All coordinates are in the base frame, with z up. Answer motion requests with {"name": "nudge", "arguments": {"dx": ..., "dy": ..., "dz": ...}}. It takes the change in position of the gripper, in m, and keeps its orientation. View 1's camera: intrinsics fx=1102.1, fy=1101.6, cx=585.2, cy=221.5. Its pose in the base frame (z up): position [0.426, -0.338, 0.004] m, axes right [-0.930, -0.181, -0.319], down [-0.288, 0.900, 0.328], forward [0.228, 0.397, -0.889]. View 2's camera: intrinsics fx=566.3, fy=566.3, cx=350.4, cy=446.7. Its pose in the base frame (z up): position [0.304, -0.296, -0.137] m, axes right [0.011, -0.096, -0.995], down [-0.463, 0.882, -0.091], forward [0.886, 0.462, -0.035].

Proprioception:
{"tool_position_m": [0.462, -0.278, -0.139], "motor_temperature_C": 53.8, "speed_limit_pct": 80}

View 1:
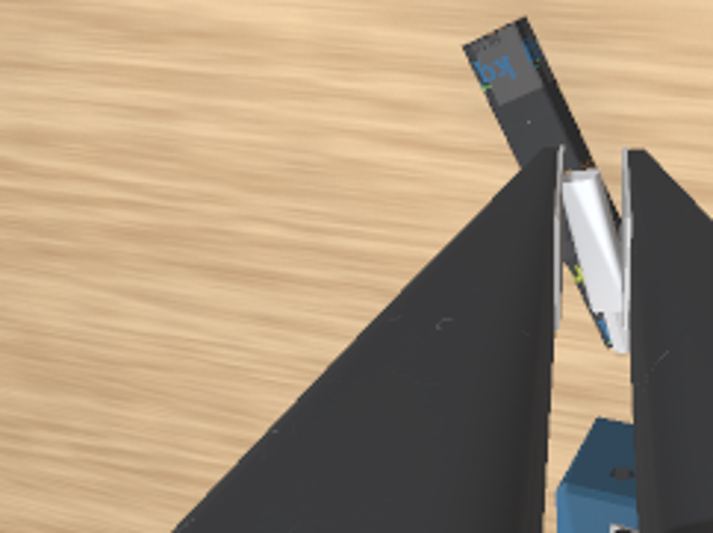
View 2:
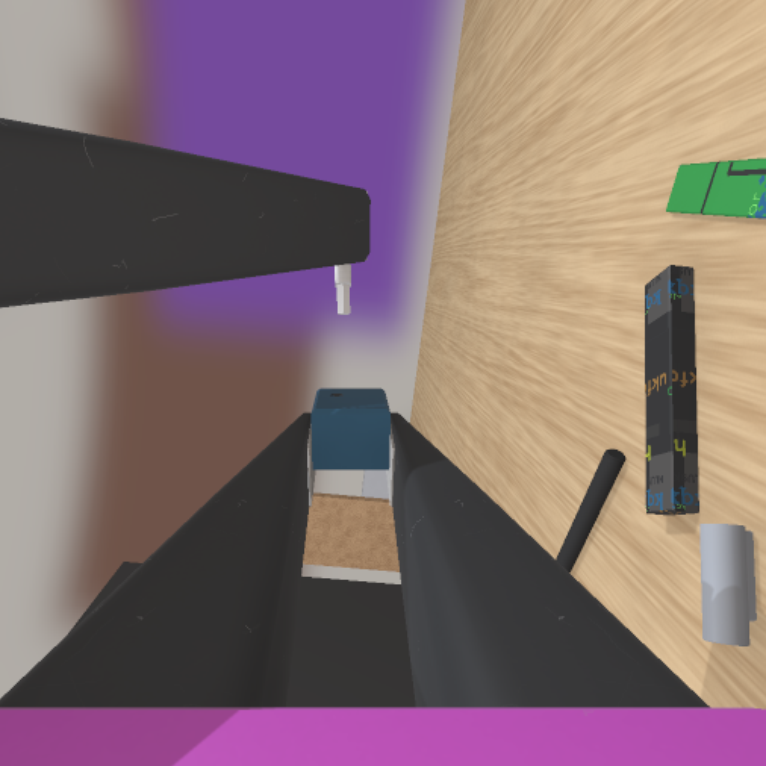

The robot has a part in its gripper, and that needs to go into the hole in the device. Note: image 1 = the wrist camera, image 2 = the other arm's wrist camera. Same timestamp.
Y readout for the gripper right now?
-0.278
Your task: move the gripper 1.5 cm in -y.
{"name": "nudge", "arguments": {"dx": 0.000, "dy": -0.015, "dz": 0.000}}
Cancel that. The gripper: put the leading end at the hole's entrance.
{"name": "nudge", "arguments": {"dx": -0.004, "dy": 0.021, "dz": 0.000}}
